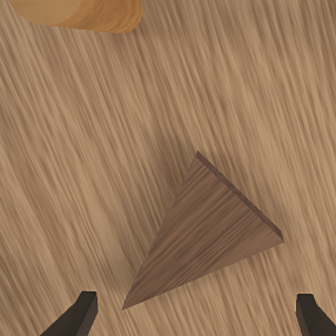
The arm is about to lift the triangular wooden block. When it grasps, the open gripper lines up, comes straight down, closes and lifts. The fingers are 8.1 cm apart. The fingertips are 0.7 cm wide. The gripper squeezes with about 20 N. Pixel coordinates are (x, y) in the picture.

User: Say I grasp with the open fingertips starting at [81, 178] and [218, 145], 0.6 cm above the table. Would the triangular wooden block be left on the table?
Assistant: Yes.
